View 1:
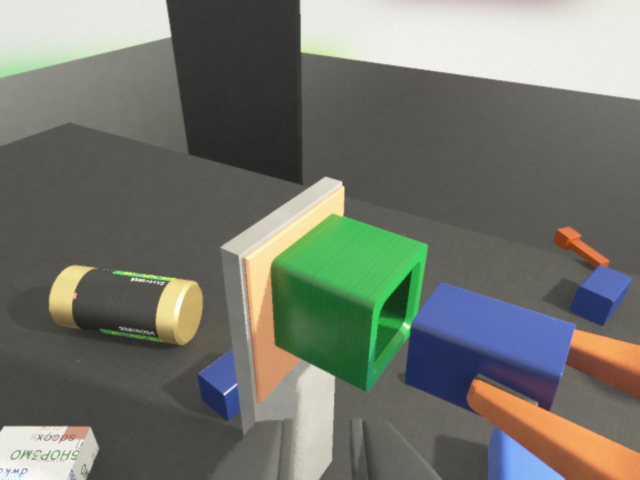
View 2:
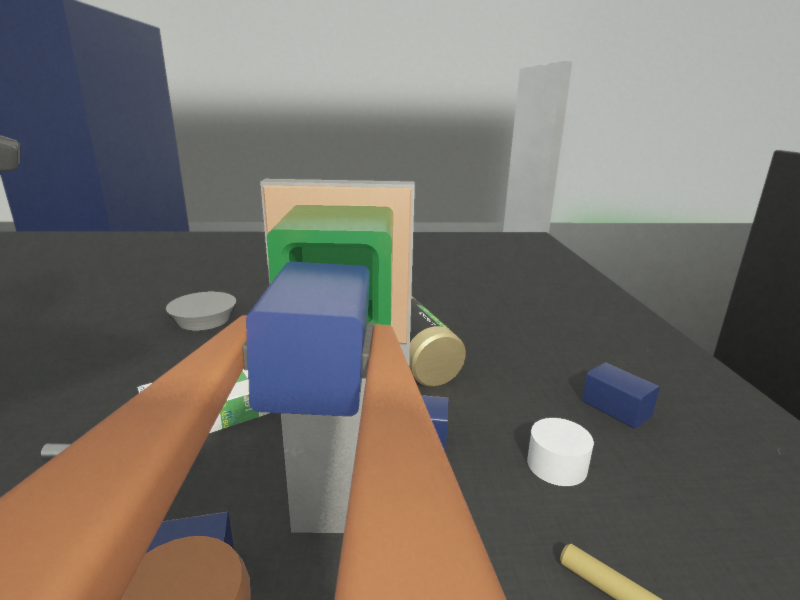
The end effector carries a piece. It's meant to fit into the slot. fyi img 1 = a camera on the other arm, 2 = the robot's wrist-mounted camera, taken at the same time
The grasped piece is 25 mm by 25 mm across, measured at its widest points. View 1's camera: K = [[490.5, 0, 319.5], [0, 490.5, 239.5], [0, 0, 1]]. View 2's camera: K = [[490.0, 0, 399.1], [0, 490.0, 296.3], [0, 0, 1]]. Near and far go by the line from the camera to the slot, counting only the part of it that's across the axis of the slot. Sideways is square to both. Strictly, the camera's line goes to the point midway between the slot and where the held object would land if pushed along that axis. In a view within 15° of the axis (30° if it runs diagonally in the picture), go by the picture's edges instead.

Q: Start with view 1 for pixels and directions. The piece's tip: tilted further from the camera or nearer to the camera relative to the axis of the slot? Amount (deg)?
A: 1° further
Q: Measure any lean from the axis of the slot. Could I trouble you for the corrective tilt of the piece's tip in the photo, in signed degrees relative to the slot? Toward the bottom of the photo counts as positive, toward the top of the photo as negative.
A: -3°
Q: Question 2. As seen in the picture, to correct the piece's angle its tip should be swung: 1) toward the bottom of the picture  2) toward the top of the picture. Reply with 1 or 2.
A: 2
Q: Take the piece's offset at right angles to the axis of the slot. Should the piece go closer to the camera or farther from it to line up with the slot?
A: Closer
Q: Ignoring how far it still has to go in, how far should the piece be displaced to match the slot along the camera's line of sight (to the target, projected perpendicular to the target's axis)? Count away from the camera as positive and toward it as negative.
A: -0.6 mm
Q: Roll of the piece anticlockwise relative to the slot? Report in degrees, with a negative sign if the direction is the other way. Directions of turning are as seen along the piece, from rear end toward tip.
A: -3
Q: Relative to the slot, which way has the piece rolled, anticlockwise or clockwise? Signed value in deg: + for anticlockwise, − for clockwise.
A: -3
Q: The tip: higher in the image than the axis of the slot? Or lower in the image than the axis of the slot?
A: lower
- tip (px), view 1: (423, 332)
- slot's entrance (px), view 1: (397, 317)
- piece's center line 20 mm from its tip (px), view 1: (487, 355)
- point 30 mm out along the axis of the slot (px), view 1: (490, 356)
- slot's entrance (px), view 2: (331, 289)
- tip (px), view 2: (326, 304)
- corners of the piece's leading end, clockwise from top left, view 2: (283, 260), (370, 266), (366, 344), (284, 340)
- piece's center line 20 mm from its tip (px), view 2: (316, 331)
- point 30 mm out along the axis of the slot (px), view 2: (315, 331)
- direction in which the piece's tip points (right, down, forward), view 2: [-0.02, -0.34, 0.94]
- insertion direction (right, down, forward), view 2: [0.00, -0.38, 0.93]
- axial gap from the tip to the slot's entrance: 9.1 mm
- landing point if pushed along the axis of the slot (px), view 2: (330, 292)
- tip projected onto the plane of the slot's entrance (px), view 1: (396, 320)
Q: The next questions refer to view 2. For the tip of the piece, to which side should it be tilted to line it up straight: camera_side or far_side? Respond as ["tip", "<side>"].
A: ["tip", "camera_side"]
